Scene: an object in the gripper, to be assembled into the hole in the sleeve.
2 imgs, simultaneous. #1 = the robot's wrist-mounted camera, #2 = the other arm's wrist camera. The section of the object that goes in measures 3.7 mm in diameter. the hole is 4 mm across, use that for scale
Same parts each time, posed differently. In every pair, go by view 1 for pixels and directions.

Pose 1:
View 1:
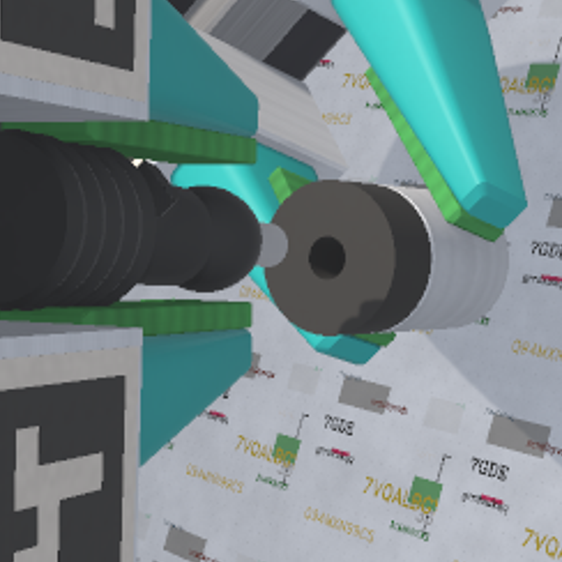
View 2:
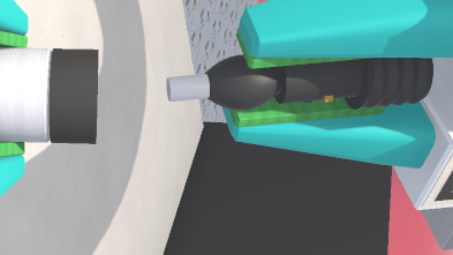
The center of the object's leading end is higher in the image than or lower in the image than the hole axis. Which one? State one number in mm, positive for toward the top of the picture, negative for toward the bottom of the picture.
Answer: 1
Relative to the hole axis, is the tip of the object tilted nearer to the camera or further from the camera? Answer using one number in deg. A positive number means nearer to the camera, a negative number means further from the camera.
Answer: -8
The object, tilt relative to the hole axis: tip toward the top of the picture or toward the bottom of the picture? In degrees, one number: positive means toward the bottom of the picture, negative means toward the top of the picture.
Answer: 2
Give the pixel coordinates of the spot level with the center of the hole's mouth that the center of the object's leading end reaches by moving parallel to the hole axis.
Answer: (335, 247)
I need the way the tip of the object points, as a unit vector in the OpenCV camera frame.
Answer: [0.40, 0.03, 0.92]

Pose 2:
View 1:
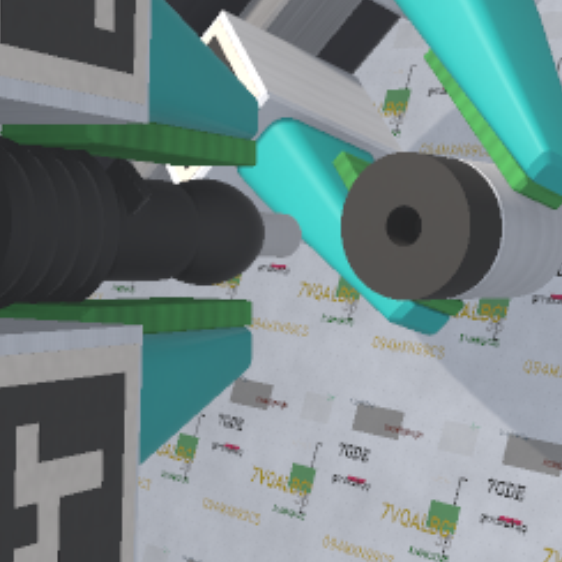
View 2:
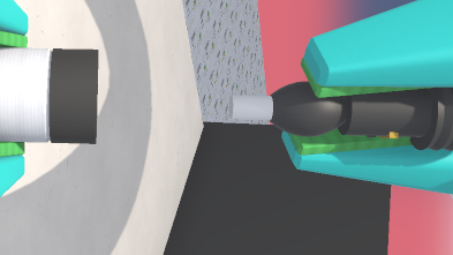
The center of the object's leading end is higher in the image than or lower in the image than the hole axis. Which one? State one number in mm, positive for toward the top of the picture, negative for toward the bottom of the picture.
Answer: -1
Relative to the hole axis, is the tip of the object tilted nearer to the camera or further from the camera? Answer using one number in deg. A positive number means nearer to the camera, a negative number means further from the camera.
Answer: 0
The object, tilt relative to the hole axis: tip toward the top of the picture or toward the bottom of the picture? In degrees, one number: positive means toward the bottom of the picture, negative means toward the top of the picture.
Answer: 0
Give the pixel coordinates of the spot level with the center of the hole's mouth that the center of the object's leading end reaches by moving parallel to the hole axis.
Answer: (402, 240)
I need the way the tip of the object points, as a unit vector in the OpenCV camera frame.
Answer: [0.52, 0.00, 0.85]
